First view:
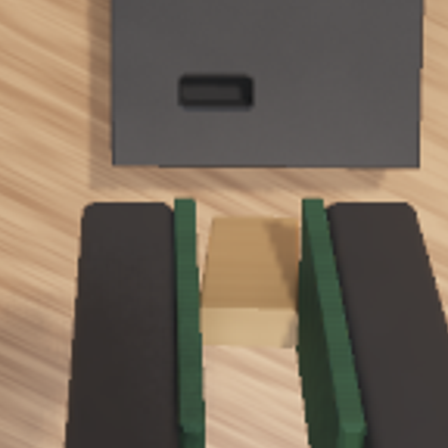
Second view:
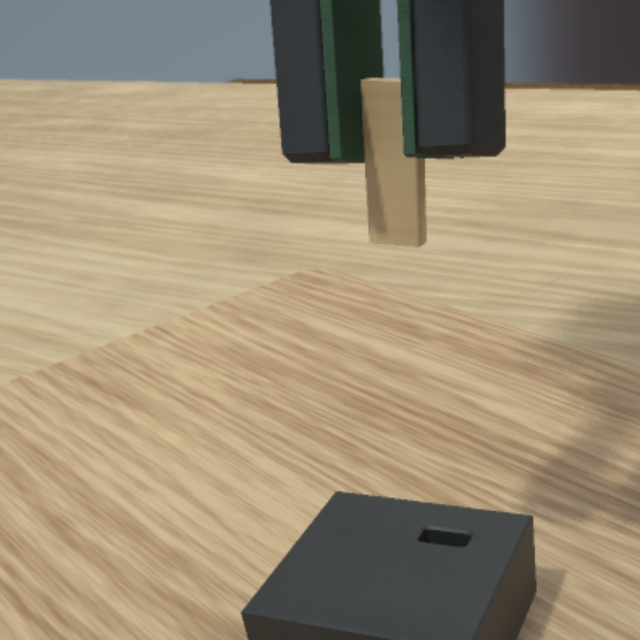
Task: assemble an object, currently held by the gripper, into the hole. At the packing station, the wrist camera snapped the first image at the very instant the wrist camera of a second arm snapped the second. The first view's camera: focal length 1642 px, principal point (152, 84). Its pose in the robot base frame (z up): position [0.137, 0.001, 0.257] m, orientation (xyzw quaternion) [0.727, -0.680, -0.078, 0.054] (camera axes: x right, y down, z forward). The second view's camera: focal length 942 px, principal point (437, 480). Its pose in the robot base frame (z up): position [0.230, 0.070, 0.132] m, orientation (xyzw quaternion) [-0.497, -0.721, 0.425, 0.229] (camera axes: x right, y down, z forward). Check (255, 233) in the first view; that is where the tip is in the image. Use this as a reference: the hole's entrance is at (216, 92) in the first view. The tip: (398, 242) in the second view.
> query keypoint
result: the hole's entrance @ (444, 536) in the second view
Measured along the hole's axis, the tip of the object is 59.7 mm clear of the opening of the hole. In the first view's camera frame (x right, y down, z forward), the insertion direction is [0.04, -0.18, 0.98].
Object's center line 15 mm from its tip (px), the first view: (250, 283)
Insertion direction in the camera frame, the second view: [0.09, 0.84, 0.53]
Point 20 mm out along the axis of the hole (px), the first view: (215, 120)
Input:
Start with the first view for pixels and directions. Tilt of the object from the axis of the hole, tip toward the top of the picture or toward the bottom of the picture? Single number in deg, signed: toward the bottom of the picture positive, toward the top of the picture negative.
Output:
-4
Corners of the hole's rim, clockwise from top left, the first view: (180, 76), (252, 76), (252, 108), (180, 108)
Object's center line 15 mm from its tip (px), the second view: (394, 152)
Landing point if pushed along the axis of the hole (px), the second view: (431, 521)
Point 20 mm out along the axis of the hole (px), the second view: (434, 452)
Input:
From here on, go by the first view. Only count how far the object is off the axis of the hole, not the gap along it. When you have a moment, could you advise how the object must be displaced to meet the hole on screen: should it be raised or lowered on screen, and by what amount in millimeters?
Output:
Raised, 4.4 mm
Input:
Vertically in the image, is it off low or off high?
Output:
Low
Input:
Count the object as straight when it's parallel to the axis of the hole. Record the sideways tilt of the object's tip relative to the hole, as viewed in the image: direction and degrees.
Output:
Right, 3°
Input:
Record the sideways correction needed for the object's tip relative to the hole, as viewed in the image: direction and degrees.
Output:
Left, 3°
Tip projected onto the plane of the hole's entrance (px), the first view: (246, 122)
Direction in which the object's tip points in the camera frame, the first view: [0.09, -0.26, 0.96]
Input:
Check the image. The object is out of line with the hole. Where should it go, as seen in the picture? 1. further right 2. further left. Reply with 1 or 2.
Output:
2
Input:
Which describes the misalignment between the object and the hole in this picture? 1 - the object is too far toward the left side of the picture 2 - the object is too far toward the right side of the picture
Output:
2
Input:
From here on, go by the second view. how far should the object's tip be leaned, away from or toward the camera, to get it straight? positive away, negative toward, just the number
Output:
+3°
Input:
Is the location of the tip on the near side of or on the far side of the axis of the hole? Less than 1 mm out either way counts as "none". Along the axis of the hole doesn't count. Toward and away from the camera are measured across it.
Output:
Far side
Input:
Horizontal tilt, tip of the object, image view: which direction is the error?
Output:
Left
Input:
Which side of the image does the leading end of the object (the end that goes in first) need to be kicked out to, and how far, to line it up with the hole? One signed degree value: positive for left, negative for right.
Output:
-4°
